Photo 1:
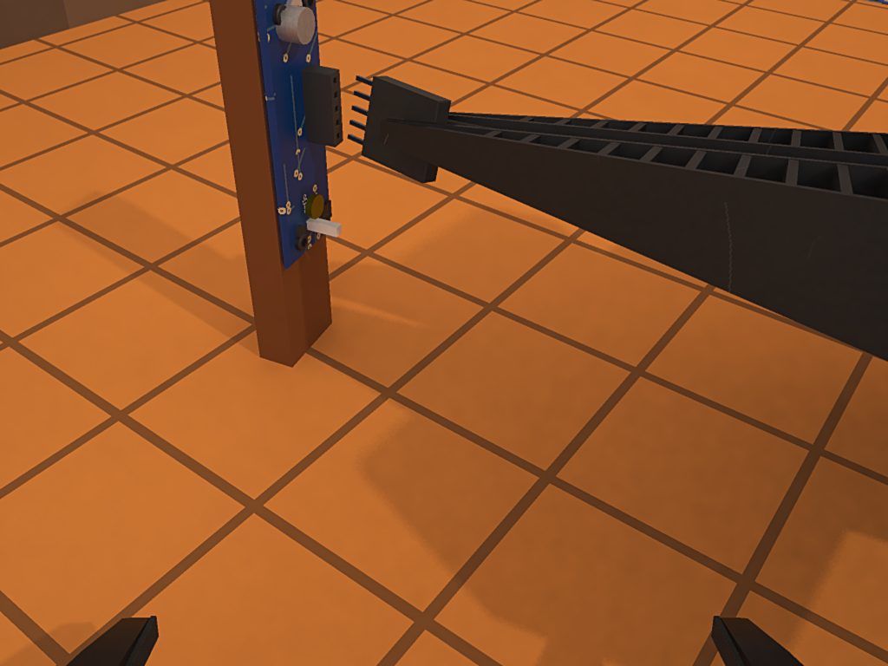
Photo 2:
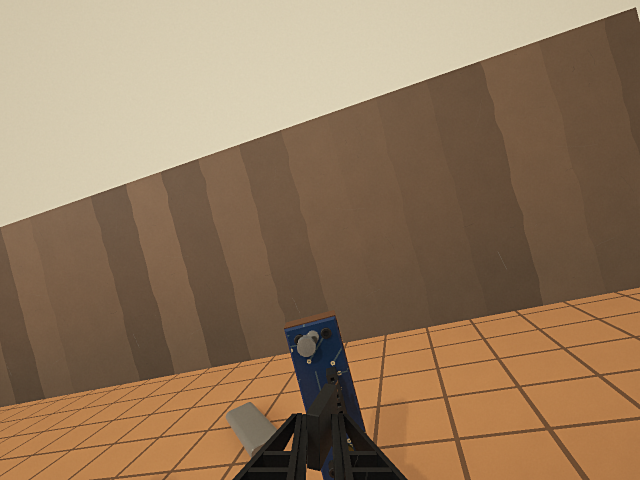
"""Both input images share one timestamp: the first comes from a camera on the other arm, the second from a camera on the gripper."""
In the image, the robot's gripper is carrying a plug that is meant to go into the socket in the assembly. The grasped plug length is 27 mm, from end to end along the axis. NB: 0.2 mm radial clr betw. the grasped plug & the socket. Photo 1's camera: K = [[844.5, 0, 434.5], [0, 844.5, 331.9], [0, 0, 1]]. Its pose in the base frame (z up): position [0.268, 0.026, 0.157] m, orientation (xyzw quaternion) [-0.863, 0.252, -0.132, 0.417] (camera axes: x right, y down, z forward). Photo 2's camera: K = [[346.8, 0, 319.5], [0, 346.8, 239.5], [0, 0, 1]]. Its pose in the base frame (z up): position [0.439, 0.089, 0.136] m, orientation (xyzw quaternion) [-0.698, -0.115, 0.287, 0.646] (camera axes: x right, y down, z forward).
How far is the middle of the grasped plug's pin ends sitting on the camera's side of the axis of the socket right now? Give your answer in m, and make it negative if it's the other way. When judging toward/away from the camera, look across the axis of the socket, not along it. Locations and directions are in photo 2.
+0.0013
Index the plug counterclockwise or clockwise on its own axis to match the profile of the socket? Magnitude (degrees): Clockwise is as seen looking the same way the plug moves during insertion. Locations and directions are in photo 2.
14.6° counterclockwise
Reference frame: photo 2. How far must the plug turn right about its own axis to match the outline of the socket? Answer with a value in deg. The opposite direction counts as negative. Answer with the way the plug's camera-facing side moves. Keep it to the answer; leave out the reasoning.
-14.6
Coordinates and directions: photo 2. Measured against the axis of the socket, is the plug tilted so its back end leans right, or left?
Left
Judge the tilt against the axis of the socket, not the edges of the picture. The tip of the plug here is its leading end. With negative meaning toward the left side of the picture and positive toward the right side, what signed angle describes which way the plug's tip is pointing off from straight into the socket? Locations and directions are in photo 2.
+19.1°
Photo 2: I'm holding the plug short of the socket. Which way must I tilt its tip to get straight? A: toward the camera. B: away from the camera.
B
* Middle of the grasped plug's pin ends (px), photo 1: [353, 107]
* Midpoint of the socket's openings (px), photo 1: [337, 109]
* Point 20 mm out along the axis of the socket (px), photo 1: [412, 124]
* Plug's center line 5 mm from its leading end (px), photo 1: [367, 113]
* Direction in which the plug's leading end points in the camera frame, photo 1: [-0.73, -0.43, 0.53]
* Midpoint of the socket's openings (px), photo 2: [336, 396]
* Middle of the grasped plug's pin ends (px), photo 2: [336, 398]
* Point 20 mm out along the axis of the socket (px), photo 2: [339, 422]
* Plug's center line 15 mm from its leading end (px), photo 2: [324, 420]
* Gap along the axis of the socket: 0.0045 m
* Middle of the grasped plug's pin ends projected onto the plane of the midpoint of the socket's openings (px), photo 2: [336, 393]
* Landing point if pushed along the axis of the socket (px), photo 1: [336, 104]
